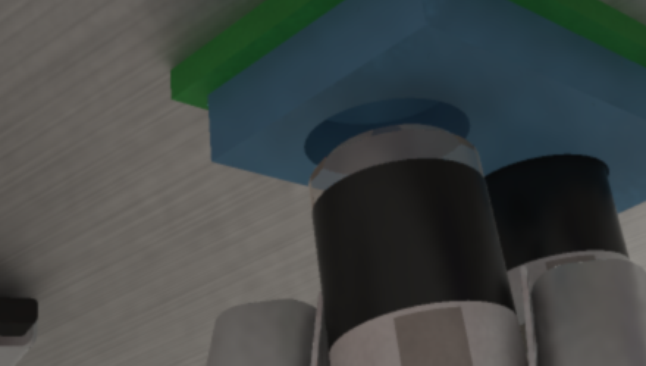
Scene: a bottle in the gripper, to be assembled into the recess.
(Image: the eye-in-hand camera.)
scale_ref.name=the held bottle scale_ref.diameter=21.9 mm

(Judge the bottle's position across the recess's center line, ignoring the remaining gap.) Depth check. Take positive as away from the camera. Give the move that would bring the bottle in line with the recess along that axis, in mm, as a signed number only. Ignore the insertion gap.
+8.4
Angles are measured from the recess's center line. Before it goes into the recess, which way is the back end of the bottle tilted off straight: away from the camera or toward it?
The back end is tilted 3.9° toward the camera.
